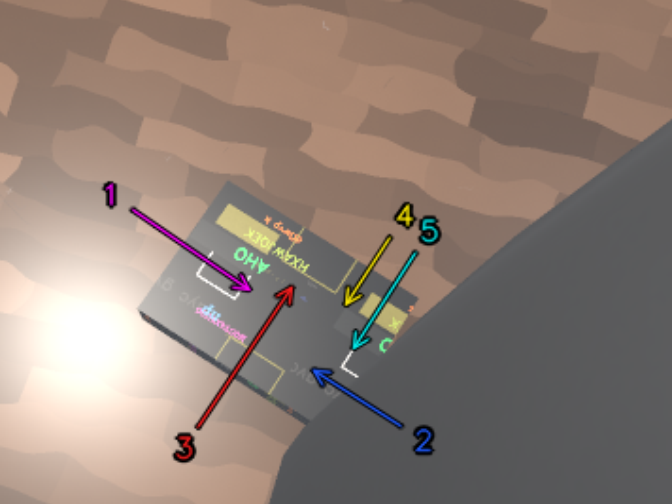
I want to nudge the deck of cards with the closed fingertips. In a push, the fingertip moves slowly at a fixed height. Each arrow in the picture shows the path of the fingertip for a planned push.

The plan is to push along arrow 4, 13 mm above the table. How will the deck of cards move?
It slides, and turns clockwise by about 15° (seen from above).
